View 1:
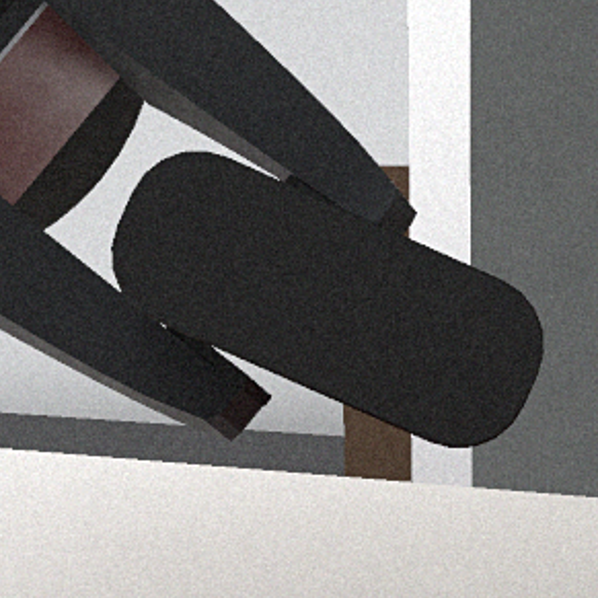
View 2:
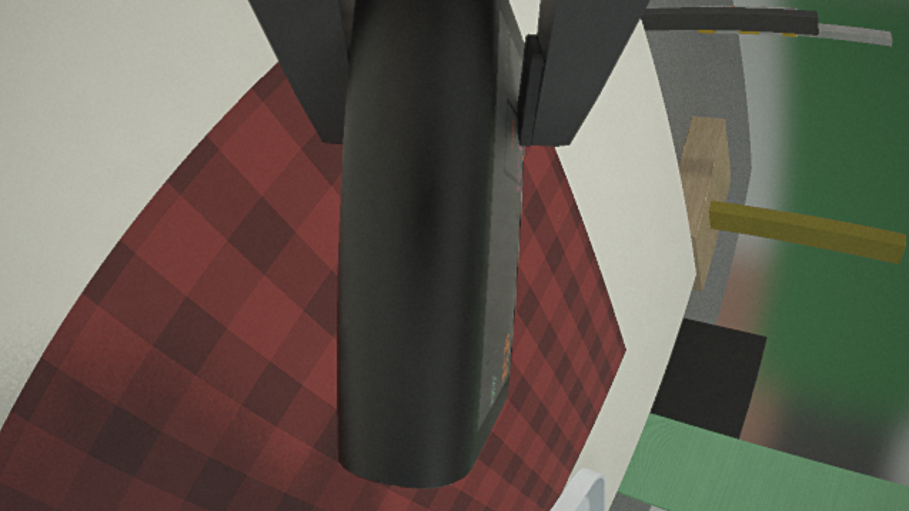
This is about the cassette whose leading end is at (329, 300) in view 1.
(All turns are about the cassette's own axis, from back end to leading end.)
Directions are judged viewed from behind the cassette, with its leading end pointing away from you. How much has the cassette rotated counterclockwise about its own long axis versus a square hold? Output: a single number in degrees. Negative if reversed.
-16
